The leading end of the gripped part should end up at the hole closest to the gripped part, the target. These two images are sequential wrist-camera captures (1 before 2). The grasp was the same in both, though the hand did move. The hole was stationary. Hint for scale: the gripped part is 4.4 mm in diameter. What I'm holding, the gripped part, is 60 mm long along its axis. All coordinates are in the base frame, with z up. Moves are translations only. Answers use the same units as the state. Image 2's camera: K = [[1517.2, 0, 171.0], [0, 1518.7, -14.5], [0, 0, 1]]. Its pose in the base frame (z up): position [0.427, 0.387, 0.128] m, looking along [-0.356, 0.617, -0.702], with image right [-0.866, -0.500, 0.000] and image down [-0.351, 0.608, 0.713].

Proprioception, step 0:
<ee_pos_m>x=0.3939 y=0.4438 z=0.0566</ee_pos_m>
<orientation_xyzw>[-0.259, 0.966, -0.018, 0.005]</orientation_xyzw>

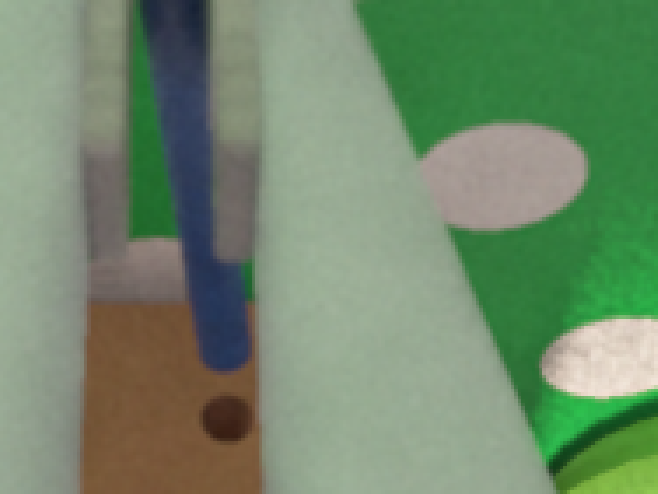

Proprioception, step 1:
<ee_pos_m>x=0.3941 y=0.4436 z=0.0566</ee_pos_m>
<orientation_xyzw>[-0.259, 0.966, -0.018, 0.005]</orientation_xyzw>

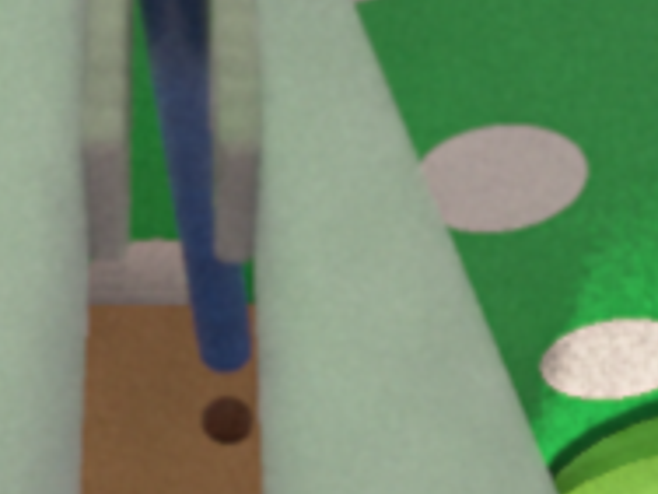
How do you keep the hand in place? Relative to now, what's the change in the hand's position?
x=0.0000 y=0.0000 z=0.0000
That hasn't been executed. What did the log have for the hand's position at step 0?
x=0.3939 y=0.4438 z=0.0566
